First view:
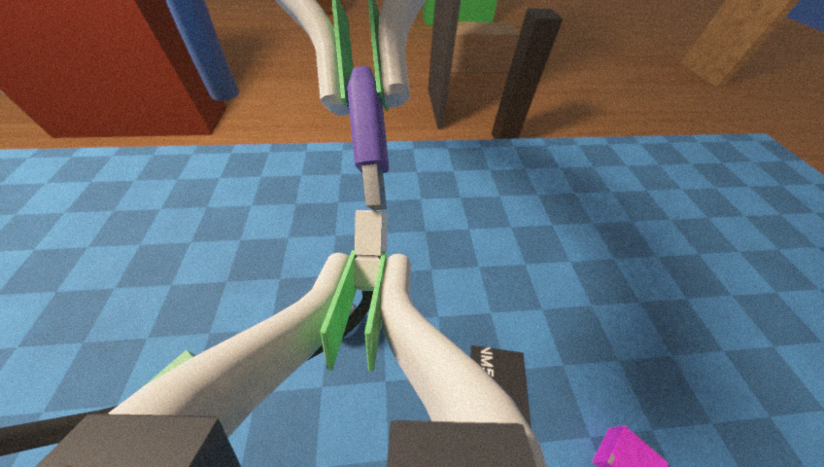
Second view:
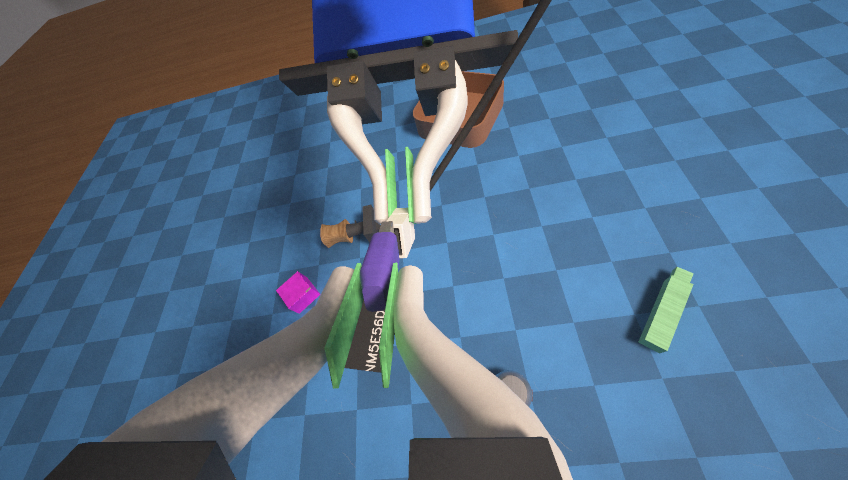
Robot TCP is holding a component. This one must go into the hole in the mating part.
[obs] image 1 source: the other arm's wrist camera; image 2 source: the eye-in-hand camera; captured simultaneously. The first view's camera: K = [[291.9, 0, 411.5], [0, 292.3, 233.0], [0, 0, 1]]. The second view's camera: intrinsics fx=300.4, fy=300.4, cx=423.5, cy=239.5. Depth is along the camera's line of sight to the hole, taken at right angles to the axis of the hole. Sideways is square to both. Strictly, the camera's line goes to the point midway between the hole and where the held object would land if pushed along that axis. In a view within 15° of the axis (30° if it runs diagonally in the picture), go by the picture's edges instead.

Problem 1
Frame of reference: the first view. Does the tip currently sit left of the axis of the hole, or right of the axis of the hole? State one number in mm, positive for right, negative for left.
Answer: 1
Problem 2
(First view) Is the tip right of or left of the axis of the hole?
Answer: right
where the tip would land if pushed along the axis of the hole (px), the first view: (376, 211)
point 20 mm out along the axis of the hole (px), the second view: (382, 265)
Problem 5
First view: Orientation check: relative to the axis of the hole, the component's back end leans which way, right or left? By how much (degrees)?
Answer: left, 7°
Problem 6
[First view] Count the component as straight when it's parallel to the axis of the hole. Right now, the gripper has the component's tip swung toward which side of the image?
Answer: Right
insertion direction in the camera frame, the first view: [-0.03, 1.00, 0.02]
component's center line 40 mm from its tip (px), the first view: (364, 80)
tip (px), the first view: (376, 207)
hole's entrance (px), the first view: (373, 212)
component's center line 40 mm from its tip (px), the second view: (375, 295)
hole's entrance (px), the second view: (395, 242)
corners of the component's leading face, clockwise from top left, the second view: (381, 221), (392, 220), (396, 247), (385, 248)
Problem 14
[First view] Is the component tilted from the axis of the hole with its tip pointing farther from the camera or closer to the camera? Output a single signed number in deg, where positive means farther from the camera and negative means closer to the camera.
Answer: -4
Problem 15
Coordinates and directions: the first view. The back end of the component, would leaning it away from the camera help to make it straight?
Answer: No
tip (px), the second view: (389, 234)
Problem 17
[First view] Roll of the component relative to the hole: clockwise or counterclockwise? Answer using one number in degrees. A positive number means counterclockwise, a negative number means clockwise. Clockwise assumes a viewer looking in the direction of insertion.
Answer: -1
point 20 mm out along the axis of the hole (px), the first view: (374, 149)
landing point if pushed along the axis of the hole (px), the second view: (389, 233)
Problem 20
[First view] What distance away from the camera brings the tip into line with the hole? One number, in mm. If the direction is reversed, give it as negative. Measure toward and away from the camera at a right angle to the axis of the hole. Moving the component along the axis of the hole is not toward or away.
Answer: 4
